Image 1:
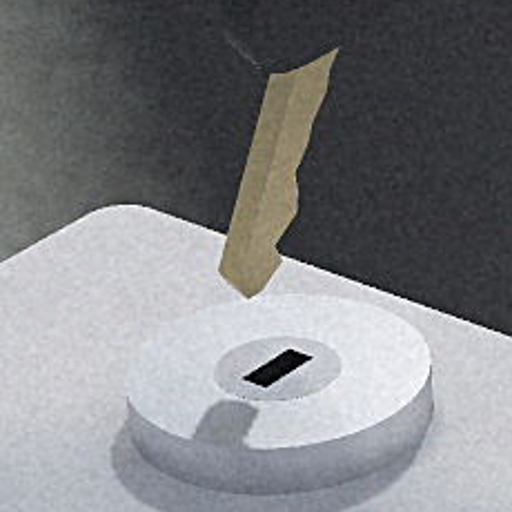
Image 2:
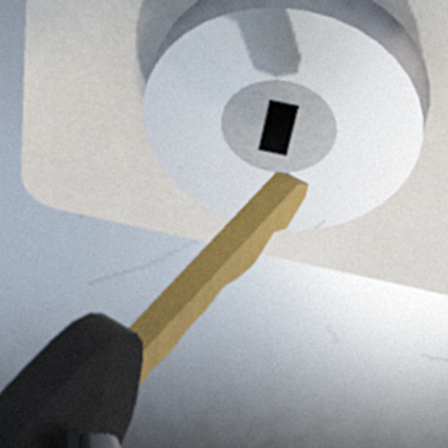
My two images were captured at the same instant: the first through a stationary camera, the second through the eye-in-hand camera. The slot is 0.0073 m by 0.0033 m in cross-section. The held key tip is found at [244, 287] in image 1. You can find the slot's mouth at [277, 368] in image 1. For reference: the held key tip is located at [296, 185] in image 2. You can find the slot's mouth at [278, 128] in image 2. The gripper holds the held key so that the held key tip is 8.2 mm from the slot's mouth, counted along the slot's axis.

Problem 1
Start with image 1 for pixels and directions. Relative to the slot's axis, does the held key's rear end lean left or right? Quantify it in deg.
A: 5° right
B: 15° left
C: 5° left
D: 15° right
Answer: D
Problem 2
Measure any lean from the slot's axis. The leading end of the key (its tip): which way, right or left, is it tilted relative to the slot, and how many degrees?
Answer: Left, 15°
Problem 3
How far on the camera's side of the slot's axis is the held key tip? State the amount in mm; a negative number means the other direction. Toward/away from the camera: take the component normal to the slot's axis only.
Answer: -2
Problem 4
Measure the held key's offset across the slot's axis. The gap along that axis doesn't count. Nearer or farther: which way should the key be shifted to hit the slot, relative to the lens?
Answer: Nearer
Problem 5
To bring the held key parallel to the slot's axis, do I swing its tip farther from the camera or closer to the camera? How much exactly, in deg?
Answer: Closer, 15°
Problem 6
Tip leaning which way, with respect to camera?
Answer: Away from the camera.
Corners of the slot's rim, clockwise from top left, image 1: [241, 379], [289, 348], [313, 358], [265, 388]
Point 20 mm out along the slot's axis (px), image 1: [261, 190]
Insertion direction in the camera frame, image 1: [0.04, 0.84, 0.54]
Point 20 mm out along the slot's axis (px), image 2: [241, 257]
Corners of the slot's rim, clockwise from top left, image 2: [269, 99], [299, 105], [286, 155], [257, 149]
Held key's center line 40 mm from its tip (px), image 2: [73, 425]
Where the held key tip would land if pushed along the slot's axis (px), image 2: [309, 134]
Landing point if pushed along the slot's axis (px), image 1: [251, 358]
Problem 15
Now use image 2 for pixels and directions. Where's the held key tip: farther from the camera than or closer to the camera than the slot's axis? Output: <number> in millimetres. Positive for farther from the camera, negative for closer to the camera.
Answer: 0
